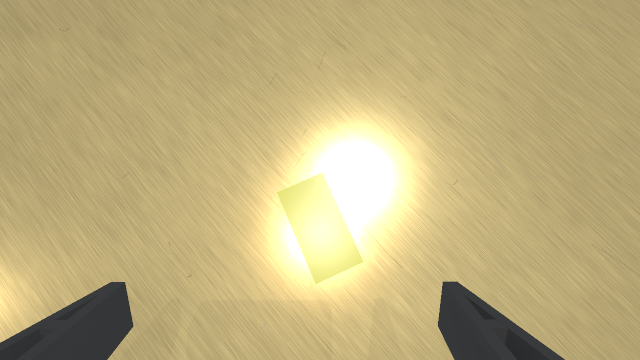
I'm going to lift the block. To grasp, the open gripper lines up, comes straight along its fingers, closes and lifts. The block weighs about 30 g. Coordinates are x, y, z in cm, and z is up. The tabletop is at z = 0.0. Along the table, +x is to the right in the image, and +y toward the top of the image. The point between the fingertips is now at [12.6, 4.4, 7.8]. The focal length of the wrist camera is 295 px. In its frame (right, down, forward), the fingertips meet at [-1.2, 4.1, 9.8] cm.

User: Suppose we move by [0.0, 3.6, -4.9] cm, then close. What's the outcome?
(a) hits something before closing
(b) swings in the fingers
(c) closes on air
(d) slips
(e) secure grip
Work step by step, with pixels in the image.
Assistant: Open fingertips: [197, 209] and [396, 209]
Their height above the table: 2.9 cm
Way in: clear.
Between the pads: nothing. They close 0.2 cm short of it.
Answer: c
